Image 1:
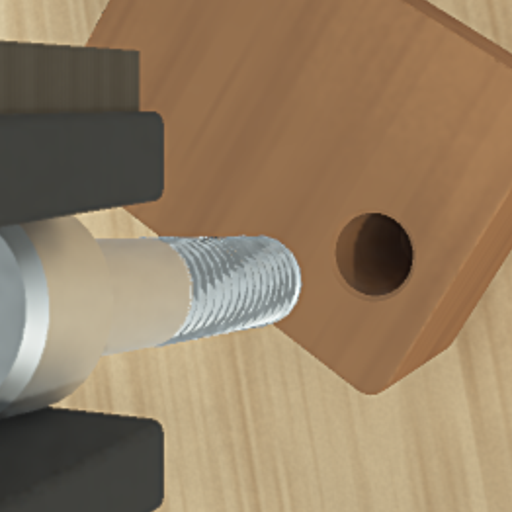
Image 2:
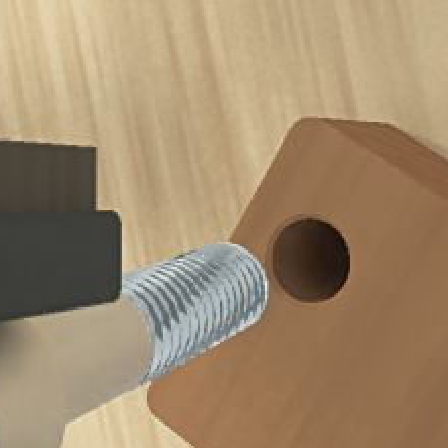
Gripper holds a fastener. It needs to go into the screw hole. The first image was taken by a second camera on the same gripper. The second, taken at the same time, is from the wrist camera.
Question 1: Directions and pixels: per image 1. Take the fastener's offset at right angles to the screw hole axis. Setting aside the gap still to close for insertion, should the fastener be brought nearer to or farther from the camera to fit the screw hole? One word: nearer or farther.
nearer

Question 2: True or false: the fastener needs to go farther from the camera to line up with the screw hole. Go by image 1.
False

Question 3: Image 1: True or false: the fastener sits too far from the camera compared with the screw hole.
True

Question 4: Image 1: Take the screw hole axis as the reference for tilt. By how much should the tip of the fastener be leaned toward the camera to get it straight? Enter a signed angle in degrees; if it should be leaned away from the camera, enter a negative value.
2°

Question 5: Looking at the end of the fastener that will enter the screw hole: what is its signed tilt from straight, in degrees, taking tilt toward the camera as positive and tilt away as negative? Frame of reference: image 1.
-2°

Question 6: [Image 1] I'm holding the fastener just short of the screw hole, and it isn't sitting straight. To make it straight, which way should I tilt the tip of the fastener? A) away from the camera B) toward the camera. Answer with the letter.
B

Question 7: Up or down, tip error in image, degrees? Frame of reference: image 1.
Down 5°

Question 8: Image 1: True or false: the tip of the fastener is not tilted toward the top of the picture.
True

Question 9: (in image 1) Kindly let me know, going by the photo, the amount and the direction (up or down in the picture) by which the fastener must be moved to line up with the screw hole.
Down, 0.7 mm
